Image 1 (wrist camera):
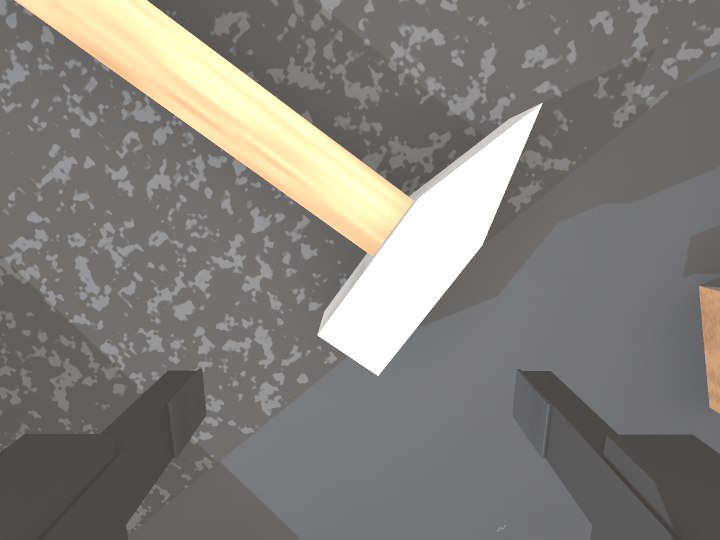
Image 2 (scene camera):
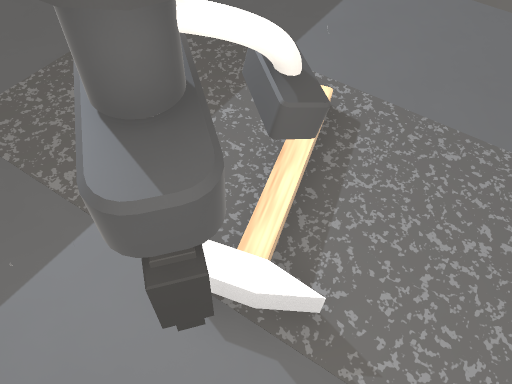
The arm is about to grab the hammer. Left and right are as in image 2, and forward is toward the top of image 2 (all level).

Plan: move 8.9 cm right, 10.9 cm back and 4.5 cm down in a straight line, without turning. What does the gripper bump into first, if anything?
The hammer
